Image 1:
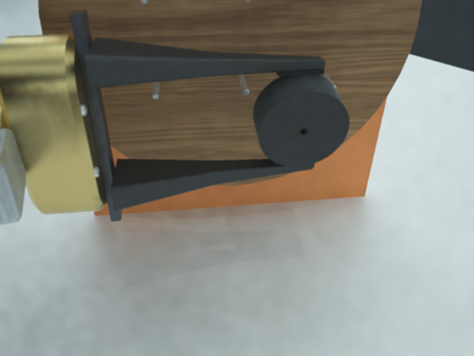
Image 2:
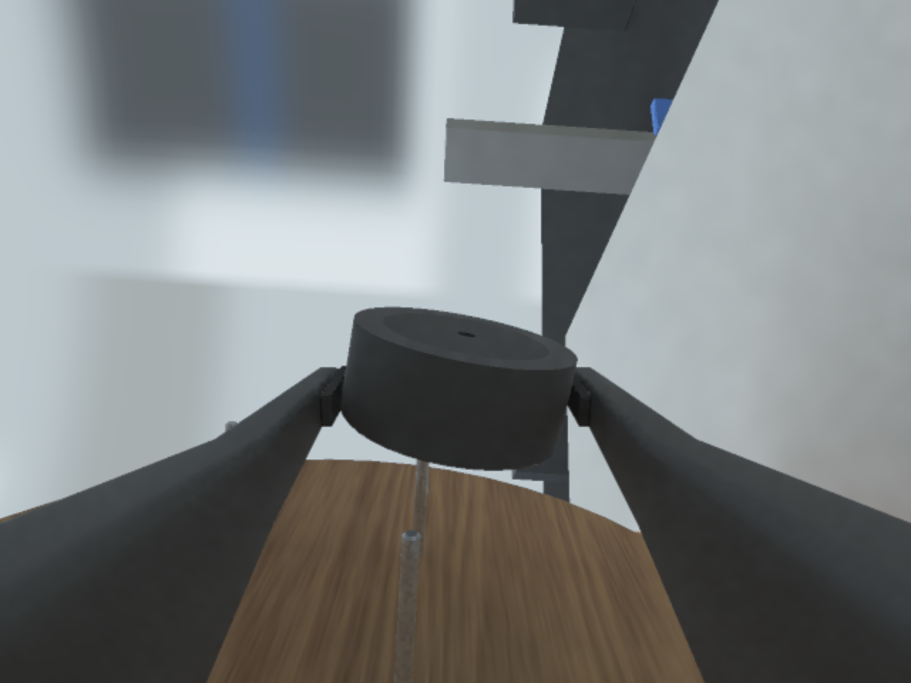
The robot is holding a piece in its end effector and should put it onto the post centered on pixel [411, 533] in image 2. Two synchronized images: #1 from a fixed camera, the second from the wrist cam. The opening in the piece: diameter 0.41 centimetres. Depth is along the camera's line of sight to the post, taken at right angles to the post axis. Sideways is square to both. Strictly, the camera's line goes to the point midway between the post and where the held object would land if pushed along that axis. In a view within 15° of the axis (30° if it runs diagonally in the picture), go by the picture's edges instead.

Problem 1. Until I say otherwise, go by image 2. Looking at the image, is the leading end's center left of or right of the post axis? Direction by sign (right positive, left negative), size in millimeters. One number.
6.2
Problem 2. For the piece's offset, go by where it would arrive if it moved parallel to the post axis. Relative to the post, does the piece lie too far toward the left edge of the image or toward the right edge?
It lies too far toward the right edge.
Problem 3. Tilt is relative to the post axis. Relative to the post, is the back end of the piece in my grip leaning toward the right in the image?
Yes
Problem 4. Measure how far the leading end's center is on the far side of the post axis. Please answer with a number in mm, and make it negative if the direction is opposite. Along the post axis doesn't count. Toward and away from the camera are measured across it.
26.1
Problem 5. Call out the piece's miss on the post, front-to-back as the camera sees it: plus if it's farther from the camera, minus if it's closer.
+26.1 mm
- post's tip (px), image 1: [246, 92]
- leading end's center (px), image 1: [295, 109]
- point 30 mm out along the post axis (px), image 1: [254, 117]
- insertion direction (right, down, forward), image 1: [-0.12, -0.58, 0.80]
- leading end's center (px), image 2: [448, 423]
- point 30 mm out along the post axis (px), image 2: [420, 378]
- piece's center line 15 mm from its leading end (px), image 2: [461, 358]
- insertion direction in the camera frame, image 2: [-0.07, 0.97, 0.21]
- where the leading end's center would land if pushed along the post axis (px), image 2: [445, 475]
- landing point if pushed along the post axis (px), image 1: [290, 99]
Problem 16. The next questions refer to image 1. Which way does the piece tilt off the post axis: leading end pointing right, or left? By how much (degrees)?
right, 2.8°
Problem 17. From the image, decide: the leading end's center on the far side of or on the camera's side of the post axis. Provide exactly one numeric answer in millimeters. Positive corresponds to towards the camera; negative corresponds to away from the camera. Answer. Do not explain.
-15.5
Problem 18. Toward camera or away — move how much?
15.5 mm toward the camera.
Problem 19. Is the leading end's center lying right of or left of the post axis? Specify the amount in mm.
right, 21.9 mm
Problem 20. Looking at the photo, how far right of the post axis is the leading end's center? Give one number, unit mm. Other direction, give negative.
21.9
